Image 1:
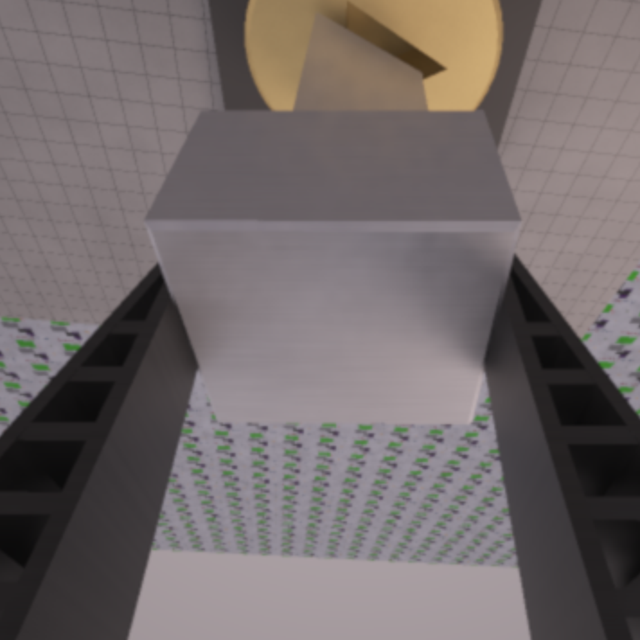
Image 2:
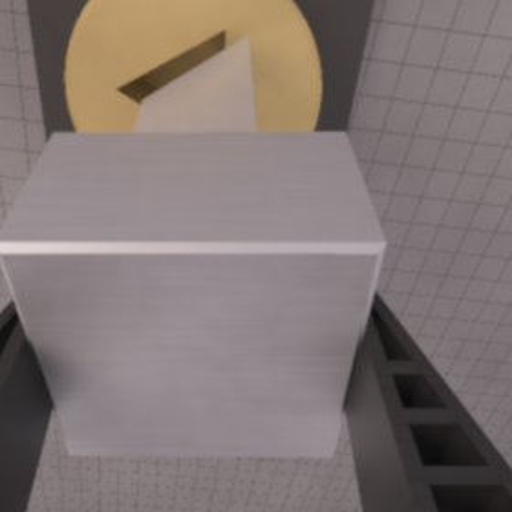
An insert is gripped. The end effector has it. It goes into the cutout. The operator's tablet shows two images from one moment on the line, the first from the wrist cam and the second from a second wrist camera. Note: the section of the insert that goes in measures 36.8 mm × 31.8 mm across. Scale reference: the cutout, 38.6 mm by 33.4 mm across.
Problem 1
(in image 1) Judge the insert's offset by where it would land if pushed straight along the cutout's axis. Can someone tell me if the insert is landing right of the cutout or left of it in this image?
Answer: It's landing left of it.
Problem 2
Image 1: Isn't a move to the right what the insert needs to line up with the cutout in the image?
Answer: Yes
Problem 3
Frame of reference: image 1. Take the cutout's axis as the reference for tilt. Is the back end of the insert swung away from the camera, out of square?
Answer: No
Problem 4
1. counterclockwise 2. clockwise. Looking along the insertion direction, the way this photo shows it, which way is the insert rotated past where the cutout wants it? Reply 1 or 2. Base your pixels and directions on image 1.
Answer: 1
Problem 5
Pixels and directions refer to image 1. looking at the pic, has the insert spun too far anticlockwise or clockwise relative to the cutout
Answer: anticlockwise
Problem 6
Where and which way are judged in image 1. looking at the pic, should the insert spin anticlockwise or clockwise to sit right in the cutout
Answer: clockwise
